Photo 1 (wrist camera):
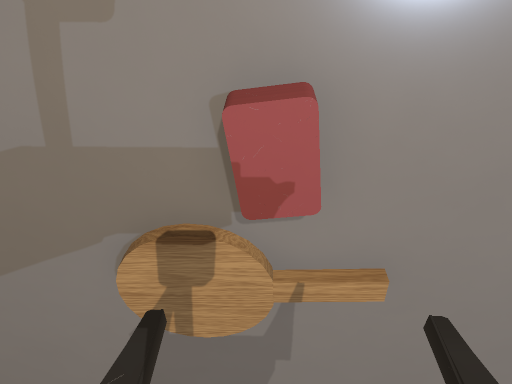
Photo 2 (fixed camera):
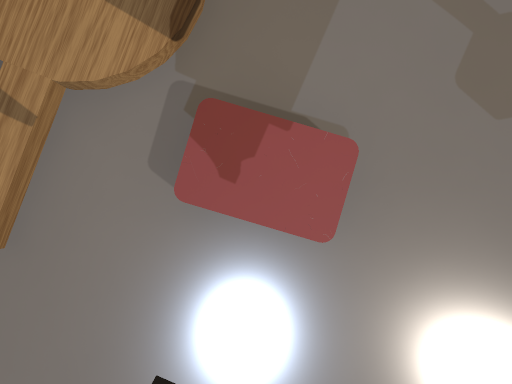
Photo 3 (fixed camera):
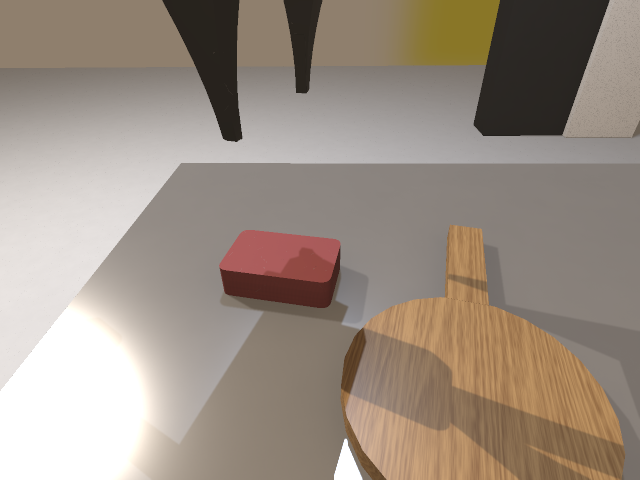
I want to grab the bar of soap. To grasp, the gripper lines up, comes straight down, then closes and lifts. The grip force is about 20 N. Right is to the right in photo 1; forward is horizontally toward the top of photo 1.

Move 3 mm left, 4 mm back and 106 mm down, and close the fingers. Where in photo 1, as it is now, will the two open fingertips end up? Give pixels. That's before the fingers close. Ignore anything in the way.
(204, 166) and (353, 168)

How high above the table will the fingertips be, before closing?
19 mm

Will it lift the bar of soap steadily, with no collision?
Yes.

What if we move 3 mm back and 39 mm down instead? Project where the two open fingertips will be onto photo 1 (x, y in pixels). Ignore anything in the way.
(187, 243) and (390, 246)

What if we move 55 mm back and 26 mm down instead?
(194, 334) and (374, 338)

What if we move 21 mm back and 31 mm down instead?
(189, 282) and (386, 286)

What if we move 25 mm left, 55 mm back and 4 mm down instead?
(132, 375) and (330, 380)

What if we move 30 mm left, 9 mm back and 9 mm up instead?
(77, 350) and (338, 357)

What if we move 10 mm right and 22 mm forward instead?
(185, 275) and (479, 280)

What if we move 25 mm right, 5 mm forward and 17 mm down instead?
(238, 269) and (479, 273)
